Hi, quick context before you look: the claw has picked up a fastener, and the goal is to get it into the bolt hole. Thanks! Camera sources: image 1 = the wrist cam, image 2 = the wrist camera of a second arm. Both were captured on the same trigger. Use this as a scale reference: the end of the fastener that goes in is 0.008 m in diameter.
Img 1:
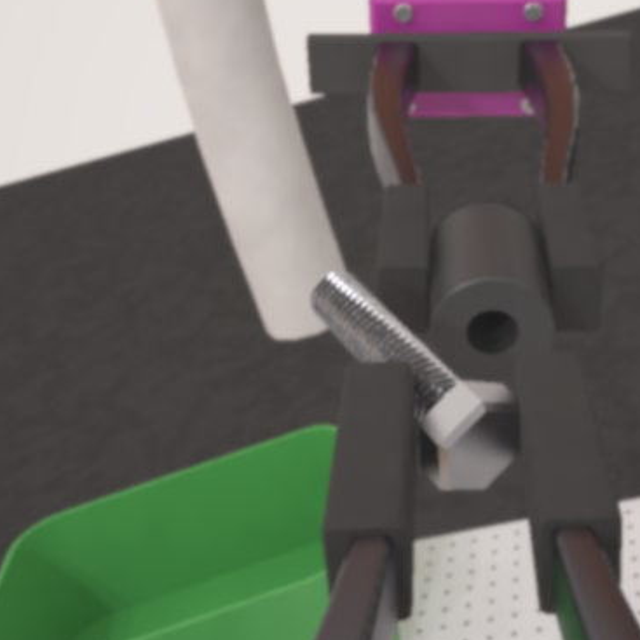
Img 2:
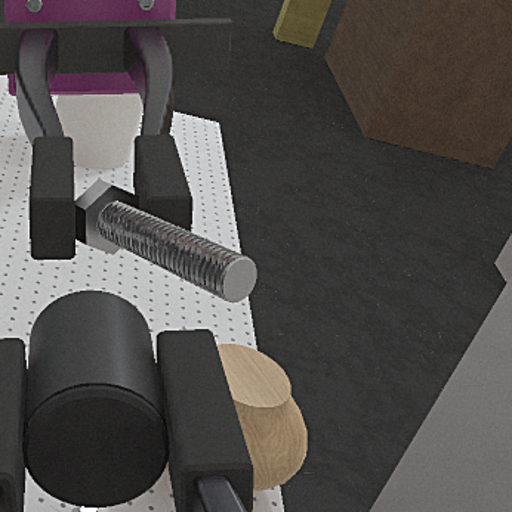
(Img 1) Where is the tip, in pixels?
(332, 292)
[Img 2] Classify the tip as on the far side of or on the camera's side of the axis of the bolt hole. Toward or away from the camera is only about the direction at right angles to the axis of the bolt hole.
camera's side
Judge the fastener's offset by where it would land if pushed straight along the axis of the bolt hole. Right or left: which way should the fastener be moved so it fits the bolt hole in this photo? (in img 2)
left
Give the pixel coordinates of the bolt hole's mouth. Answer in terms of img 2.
(90, 342)
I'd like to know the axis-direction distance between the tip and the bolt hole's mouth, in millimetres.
2.1 mm
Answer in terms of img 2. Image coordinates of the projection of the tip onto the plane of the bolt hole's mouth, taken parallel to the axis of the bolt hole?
(242, 287)
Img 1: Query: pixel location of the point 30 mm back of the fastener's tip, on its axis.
(441, 404)
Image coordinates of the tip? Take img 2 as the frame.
(240, 280)
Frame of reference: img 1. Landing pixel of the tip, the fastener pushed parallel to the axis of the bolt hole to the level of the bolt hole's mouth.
(333, 285)
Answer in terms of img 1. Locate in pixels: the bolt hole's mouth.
(492, 332)
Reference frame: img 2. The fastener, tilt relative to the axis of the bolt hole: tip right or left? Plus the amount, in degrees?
right, 33°
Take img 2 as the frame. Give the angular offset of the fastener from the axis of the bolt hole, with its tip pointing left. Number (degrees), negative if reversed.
-33
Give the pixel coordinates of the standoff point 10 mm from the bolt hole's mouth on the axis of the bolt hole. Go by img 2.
(88, 310)
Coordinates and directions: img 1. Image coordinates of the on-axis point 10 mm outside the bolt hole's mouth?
(495, 370)
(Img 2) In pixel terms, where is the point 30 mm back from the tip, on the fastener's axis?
(127, 227)
